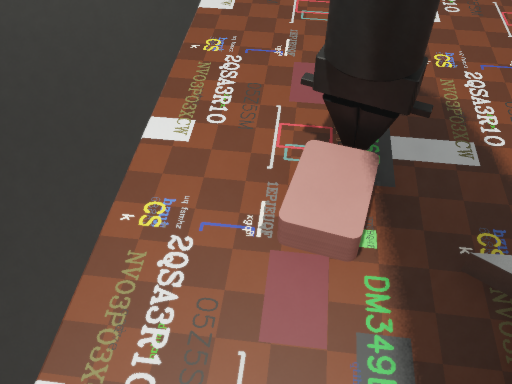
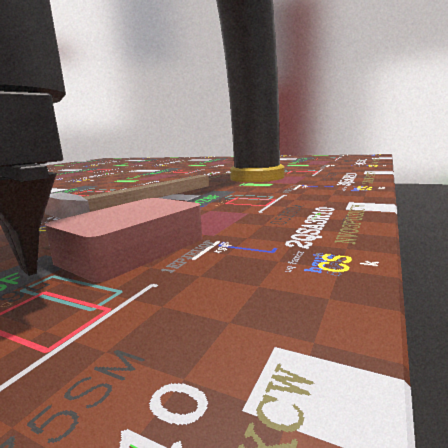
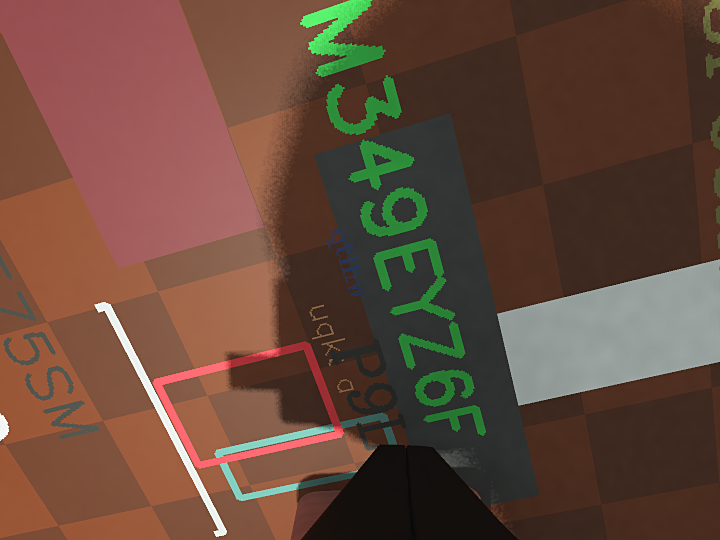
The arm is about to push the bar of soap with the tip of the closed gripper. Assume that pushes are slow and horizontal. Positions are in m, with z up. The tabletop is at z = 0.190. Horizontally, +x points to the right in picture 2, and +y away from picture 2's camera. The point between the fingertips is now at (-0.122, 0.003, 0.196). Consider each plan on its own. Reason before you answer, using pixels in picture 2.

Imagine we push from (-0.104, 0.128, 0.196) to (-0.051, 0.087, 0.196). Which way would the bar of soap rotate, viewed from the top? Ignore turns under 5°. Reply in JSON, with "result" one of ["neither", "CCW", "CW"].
Center of mass: (131, 231)
Path: (126, 216) to (175, 225)
Looking along the push, its line passes 0.045 m left of the center of mass.
Pushing on the left turns it clockwise.
Answer: {"result": "CW"}

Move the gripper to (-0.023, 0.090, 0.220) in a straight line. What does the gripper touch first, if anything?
Path of the gripper's tip: (29, 272) to (209, 194)
Height above the table: 0.006 m to 0.030 m
After 0.015 m, a finger hits the bar of soap at (48, 226).
Answer: The bar of soap

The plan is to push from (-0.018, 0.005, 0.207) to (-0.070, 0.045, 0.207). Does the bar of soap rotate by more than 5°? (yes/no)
Center of mass: (131, 231)
Path: (212, 244) to (137, 228)
Looking along the push, its line passes 0.001 m left of the center of mass.
That leaves almost no lever to turn it.
Answer: no
